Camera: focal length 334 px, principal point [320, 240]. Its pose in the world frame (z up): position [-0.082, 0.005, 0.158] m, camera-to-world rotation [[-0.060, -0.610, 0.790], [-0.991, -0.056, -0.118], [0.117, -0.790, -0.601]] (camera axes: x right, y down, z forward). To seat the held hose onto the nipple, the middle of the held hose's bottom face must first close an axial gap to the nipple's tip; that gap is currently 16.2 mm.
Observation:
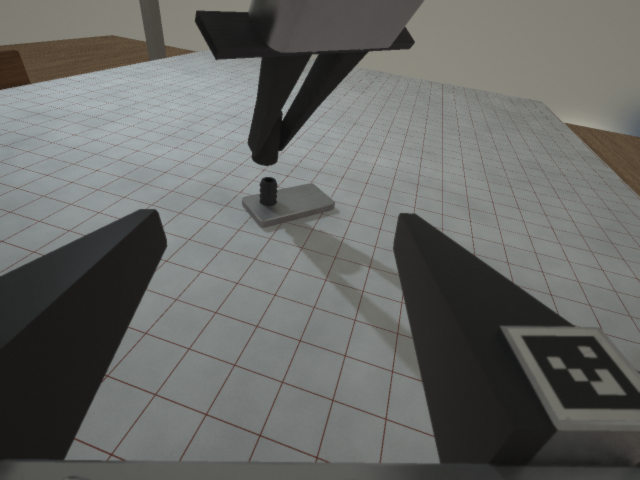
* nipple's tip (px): [268, 180]
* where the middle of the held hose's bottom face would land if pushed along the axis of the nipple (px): [264, 177]
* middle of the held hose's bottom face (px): [264, 158]
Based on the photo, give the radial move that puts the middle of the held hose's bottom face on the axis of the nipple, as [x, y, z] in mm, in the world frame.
[-4.9, -3.9, 0.0]
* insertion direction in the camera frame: [-0.12, 0.79, 0.60]
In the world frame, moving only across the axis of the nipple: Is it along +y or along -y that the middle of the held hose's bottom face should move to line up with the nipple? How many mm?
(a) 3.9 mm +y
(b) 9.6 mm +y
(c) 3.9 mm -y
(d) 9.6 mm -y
c
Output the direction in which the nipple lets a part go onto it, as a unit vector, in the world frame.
[0.00, 0.00, -1.00]
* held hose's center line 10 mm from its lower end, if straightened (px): [264, 146]
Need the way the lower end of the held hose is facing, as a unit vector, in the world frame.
[0.14, 0.06, -0.99]
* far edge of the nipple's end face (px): [268, 176]
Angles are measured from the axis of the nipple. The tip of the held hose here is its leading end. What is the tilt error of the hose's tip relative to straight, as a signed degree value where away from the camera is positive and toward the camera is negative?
+8°
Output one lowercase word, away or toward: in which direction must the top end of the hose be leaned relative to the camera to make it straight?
away
